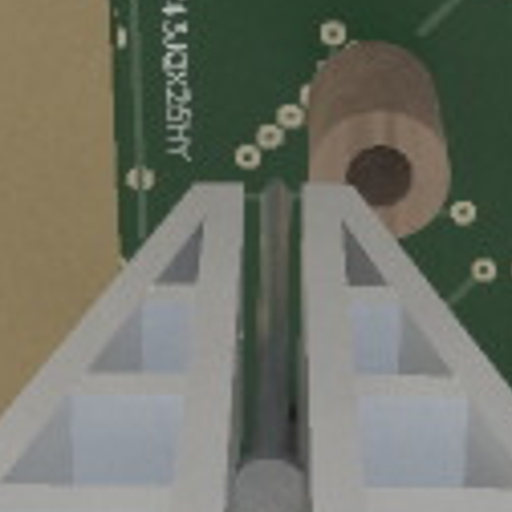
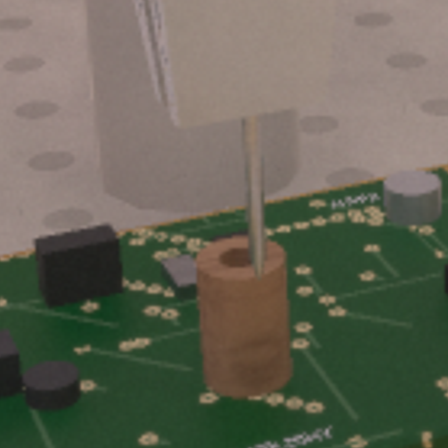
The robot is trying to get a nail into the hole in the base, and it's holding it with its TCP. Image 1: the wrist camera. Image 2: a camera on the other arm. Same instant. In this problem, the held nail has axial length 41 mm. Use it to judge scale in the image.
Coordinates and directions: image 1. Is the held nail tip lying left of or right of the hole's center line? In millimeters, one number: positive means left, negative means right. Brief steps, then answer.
Leading end at [276, 179], hole at [379, 176]
Gap along the axis ≈ 0.9 mm
Pushed straight in, it lands at [276, 174]
Its miss has a component of 102.7 px left
Scale that way ≈ 14.05 px/mm
Offset = 102.7 / 14.05 = 7.3 mm
So: 7.3

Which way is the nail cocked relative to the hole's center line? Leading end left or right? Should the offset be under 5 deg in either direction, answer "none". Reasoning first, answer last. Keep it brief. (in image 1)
Leading end at [276, 179]
30 mm back along its center line: [271, 386]
If it were straight, that would be at [273, 382]
The difference has a component of 2.8 px left
At about 17.46 px/mm, that's 2.8 / 17.46 = 0.2 mm
Its tail end leans asin(0.2 / 30) = 0° that way
So: none
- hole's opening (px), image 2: [240, 257]
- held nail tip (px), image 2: [258, 279]
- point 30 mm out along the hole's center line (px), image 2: [224, 6]
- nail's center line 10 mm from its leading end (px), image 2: [254, 196]
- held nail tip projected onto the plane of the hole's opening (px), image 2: [259, 286]
